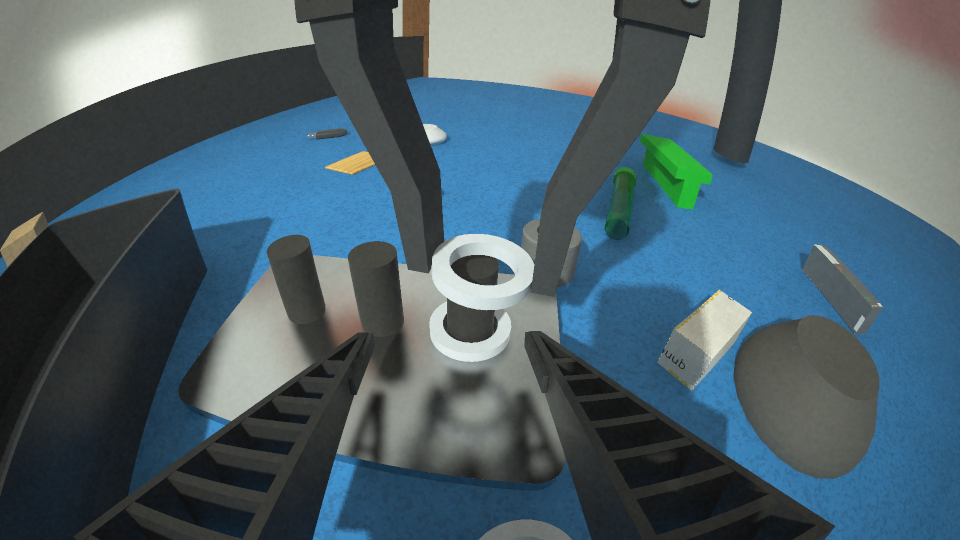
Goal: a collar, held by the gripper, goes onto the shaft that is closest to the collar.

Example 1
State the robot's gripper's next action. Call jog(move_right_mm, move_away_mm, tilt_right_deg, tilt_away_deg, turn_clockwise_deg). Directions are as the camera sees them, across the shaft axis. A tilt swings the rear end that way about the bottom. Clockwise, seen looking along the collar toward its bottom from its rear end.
jog(-3.4, 11.1, -4, 3, 0)
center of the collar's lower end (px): (482, 275)
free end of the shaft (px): (472, 263)
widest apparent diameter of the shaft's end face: 52 px
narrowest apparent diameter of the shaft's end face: 30 px
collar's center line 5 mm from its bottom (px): (484, 262)
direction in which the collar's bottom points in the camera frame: [-0.11, 0.78, 0.62]
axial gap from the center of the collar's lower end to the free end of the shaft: 3 mm
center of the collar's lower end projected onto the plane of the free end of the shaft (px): (481, 283)
